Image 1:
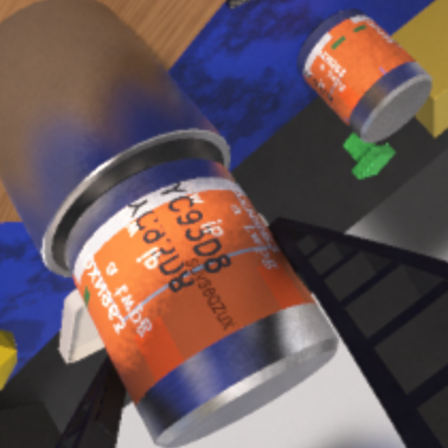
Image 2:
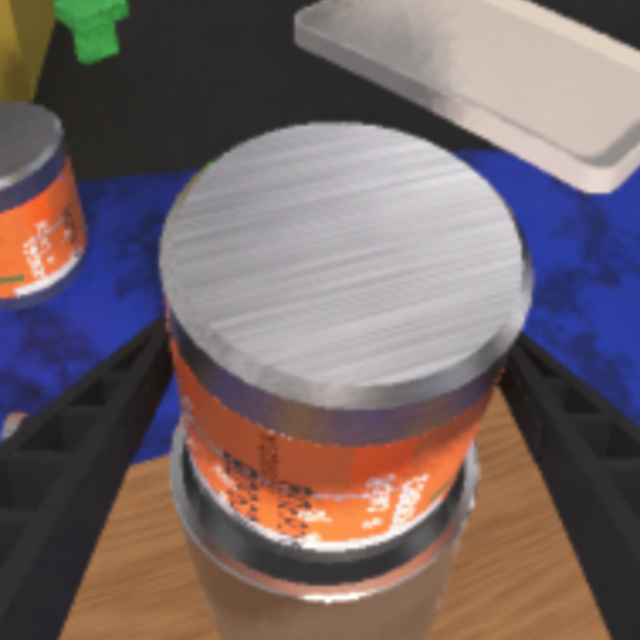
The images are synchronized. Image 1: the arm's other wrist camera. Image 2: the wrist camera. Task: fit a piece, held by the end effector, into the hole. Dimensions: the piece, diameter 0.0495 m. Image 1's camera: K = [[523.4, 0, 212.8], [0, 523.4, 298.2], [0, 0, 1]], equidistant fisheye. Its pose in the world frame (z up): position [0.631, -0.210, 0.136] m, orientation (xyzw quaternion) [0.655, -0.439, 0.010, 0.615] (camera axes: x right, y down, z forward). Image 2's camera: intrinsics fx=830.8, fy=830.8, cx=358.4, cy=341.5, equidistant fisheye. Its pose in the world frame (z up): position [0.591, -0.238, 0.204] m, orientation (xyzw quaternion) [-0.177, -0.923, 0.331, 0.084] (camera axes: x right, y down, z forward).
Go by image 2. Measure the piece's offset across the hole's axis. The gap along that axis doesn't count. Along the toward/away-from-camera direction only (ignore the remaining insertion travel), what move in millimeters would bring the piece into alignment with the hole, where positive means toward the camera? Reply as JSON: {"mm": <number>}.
{"mm": 1.6}

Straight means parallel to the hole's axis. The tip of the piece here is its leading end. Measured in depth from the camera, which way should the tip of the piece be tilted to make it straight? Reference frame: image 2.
Toward the camera

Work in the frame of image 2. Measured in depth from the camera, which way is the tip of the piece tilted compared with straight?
Away from the camera

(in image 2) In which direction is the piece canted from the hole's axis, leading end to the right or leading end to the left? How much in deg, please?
3.4 degrees left

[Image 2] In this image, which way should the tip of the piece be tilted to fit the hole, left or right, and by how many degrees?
Right, 3.4 degrees
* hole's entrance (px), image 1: (141, 211)
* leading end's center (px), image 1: (148, 219)
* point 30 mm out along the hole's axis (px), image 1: (203, 301)
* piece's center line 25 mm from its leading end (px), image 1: (192, 296)
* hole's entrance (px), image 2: (323, 454)
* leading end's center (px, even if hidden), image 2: (323, 439)
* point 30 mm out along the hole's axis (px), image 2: (324, 351)
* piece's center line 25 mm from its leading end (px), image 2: (333, 364)
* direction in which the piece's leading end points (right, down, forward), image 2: [-0.10, 0.57, 0.81]
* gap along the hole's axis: 0.25 cm
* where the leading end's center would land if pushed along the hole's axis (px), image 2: (323, 447)
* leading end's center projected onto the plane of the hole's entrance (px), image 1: (144, 212)
